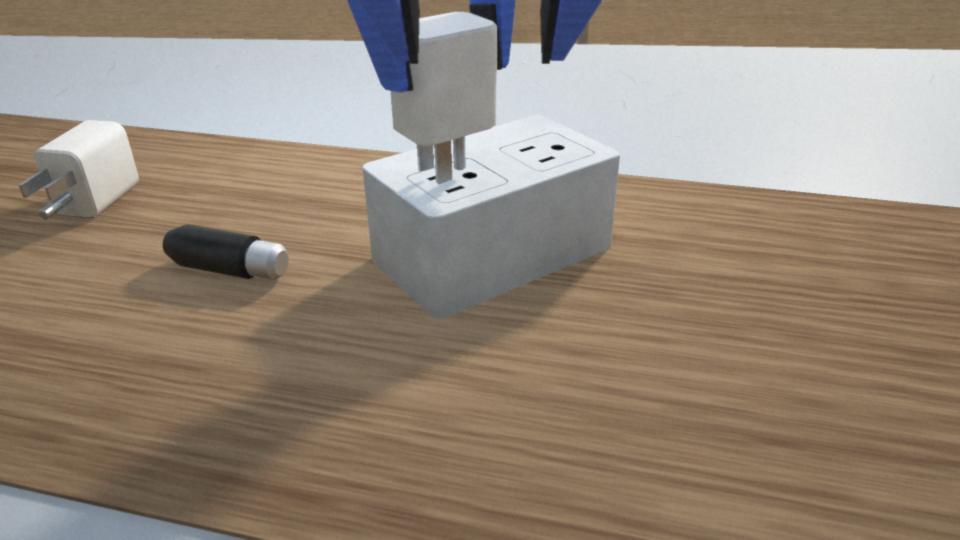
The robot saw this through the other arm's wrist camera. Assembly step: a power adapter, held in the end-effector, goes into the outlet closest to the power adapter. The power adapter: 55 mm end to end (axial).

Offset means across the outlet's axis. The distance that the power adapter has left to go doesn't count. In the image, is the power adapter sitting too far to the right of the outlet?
No

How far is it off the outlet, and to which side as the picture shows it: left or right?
4 mm to the left
